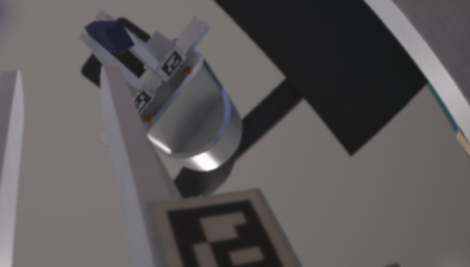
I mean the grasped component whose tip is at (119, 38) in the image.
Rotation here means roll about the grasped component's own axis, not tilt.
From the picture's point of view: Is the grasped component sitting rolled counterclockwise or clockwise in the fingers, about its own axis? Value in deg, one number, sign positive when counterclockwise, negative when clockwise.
-19
